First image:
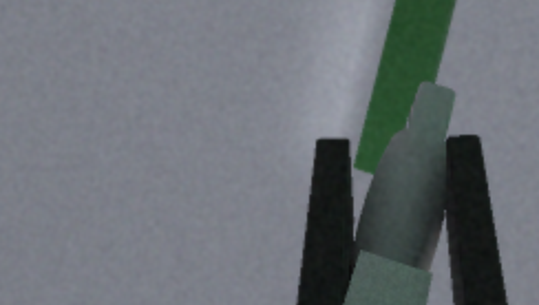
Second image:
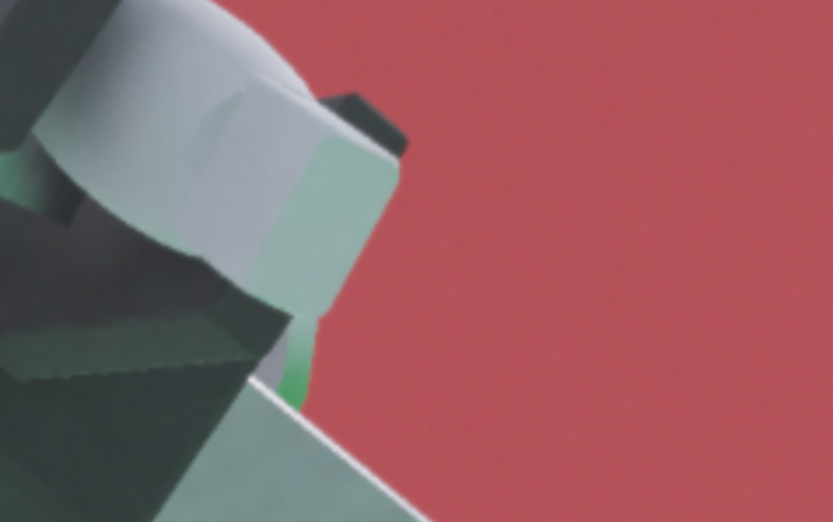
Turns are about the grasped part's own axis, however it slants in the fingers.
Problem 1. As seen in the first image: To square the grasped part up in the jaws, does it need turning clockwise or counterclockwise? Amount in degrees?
counterclockwise, 13 deg

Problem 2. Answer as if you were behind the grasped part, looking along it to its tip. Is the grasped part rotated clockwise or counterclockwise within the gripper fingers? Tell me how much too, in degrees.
clockwise, 13 deg
